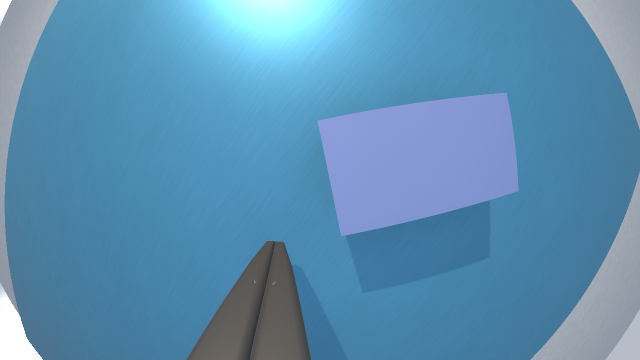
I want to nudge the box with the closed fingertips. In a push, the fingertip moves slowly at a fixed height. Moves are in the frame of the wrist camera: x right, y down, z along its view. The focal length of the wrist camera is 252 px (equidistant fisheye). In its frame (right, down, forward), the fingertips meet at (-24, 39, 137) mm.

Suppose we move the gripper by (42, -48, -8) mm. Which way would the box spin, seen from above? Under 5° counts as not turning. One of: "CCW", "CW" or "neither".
CW
